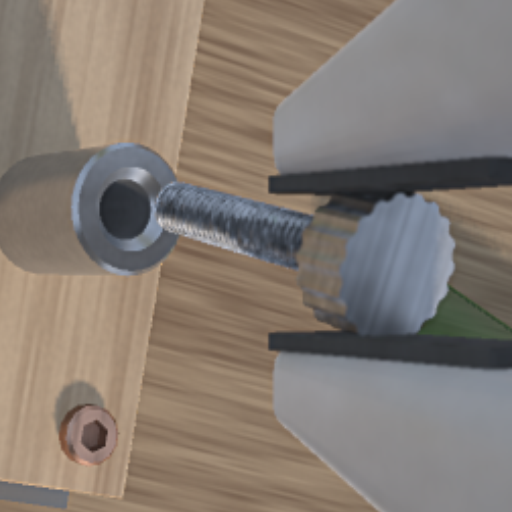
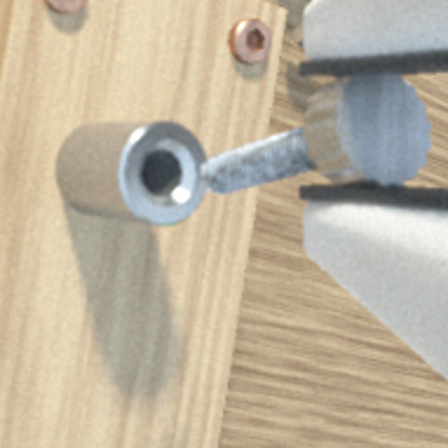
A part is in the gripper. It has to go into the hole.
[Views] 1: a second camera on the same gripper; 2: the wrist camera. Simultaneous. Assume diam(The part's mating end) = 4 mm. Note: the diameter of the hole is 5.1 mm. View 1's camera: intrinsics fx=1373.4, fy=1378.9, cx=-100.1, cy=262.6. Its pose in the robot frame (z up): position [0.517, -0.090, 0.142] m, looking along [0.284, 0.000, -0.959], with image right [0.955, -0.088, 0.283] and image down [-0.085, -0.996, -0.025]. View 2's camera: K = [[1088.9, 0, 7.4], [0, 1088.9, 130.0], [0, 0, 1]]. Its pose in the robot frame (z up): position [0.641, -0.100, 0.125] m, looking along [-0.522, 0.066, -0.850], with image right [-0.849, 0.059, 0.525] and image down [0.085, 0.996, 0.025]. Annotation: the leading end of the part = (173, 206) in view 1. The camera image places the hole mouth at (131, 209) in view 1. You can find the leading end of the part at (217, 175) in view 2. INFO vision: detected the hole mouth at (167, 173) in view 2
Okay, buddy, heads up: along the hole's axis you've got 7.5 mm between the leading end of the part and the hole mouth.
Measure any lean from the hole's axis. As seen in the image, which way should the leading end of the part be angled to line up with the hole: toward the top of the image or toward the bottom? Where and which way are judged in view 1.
bottom
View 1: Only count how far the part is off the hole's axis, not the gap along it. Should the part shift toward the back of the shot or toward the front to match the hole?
Toward the back
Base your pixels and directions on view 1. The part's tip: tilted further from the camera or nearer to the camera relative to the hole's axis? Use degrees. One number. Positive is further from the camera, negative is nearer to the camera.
-1
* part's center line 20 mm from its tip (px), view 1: (356, 257)
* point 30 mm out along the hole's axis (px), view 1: (395, 192)
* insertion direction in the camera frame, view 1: [-0.40, 0.00, 0.92]
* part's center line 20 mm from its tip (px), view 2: (353, 135)
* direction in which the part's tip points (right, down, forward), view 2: [-0.38, 0.20, 0.90]
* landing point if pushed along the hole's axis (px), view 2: (175, 172)
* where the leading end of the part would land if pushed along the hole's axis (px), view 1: (121, 209)
